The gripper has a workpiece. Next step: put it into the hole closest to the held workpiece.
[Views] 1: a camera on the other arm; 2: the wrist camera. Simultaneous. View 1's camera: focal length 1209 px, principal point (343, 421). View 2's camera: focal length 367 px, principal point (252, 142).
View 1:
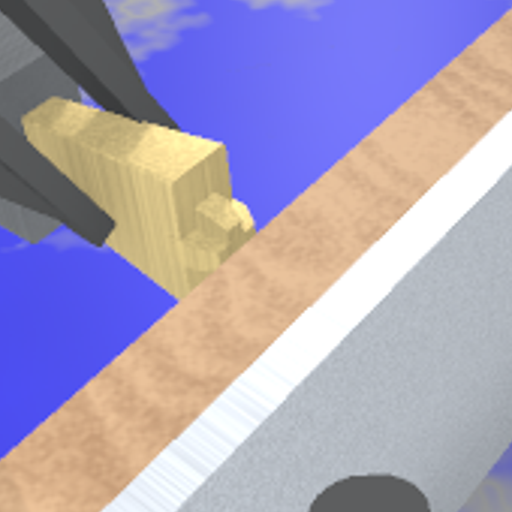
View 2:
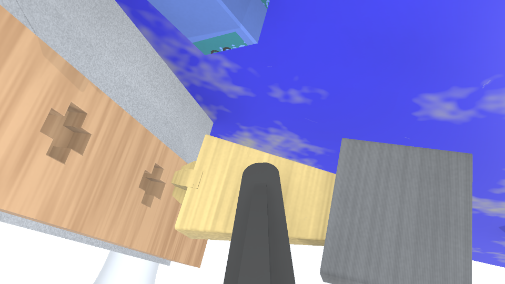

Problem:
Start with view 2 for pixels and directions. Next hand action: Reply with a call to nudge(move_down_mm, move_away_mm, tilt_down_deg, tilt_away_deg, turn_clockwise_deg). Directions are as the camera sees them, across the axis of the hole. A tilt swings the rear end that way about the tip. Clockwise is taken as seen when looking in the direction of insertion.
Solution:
nudge(2.1, 11.9, -1, -3, -2)
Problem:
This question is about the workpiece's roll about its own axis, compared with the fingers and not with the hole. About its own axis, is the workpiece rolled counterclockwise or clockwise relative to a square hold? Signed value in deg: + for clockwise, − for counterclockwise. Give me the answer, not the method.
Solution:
-24.5
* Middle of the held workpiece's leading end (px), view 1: (237, 246)
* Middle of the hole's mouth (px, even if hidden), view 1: (362, 247)
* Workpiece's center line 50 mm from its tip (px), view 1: (33, 139)
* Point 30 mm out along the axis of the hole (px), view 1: (221, 186)
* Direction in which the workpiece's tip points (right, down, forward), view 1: [0.79, 0.46, -0.41]
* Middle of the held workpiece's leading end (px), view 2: (179, 182)
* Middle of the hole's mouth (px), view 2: (153, 185)
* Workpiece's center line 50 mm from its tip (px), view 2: (348, 213)
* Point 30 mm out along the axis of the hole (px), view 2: (232, 198)
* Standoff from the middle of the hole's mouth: 17.0 mm
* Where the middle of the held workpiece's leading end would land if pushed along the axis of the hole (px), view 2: (133, 175)
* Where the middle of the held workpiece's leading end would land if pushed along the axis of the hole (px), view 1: (320, 284)
